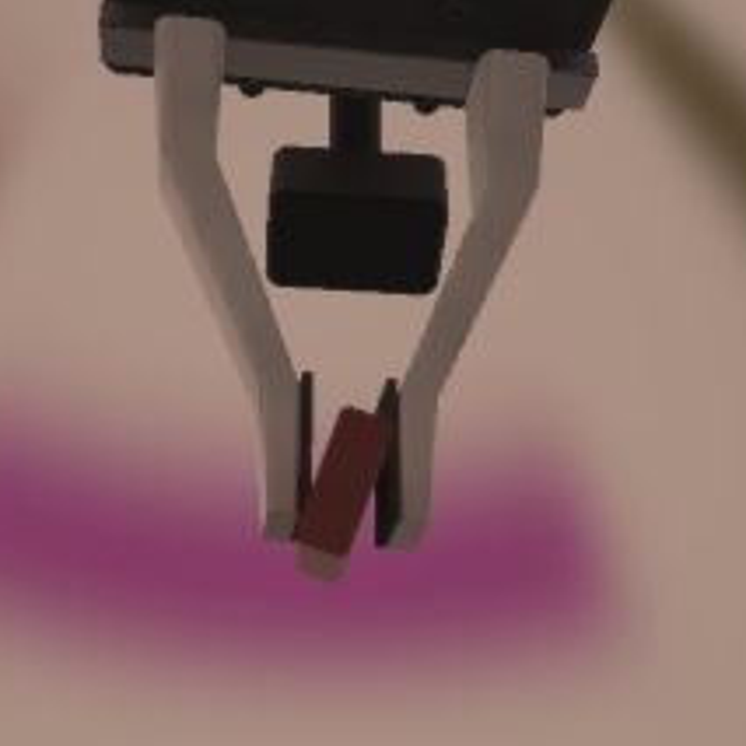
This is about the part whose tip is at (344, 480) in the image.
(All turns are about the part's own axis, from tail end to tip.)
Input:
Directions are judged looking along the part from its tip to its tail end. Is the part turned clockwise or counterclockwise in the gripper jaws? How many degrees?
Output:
Clockwise, 17°
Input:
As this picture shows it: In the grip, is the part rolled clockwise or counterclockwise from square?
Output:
Clockwise
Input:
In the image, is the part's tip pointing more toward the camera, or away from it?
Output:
Toward
